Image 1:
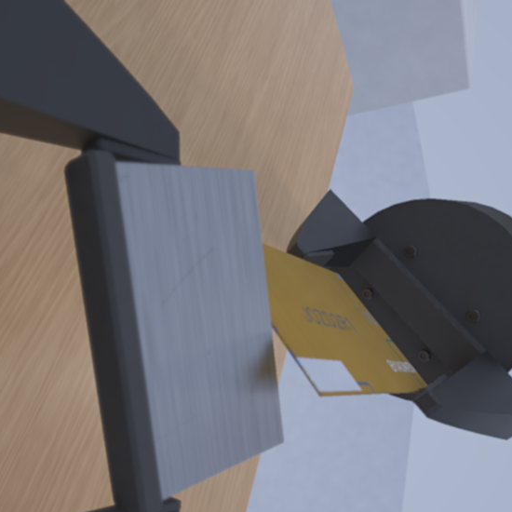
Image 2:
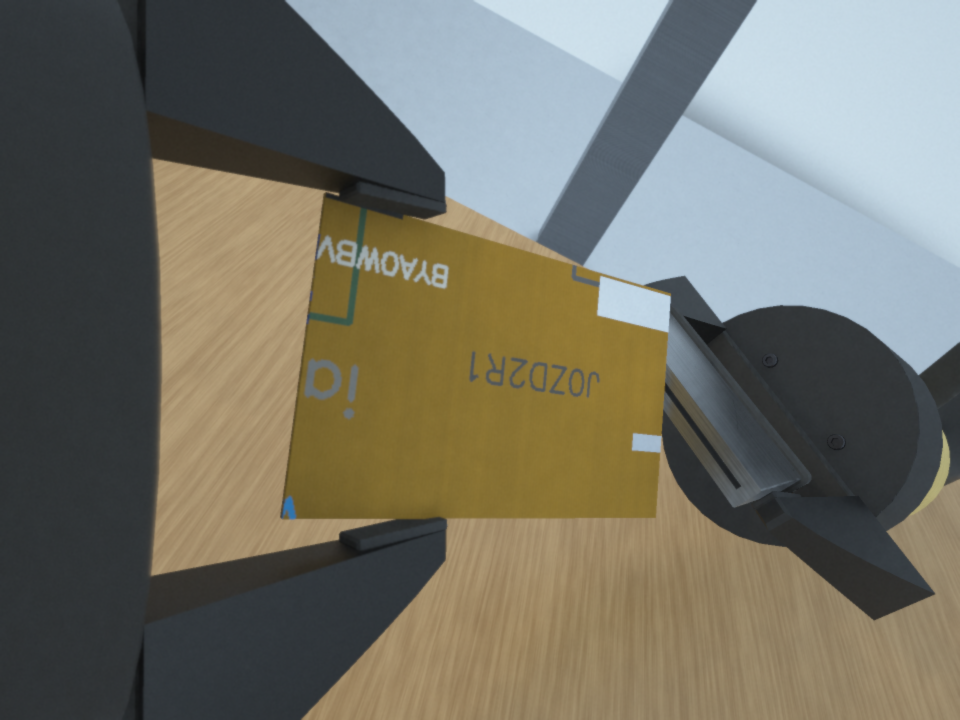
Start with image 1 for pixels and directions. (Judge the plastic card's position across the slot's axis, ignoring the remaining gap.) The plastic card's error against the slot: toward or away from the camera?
Away
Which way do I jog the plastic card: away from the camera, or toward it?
toward
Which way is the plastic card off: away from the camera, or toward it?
away
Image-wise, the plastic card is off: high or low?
High
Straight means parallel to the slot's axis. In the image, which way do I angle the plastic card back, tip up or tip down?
Tip down
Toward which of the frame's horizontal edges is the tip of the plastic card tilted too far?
Toward the top edge
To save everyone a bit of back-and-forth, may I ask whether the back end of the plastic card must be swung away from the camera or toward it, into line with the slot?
Toward
